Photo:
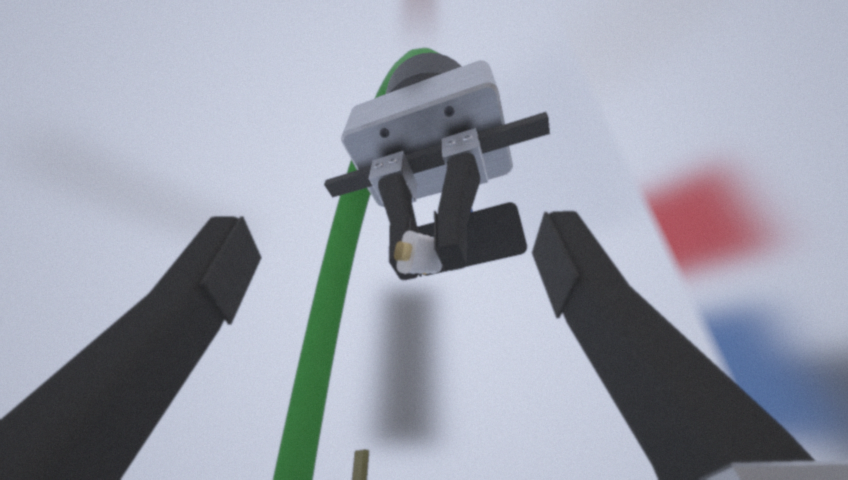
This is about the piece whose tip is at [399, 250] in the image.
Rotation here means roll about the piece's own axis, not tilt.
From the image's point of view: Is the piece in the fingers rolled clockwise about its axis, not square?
yes
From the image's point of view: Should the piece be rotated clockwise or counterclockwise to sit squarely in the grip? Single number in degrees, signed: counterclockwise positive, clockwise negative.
25
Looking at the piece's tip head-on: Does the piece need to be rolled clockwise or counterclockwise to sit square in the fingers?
counterclockwise
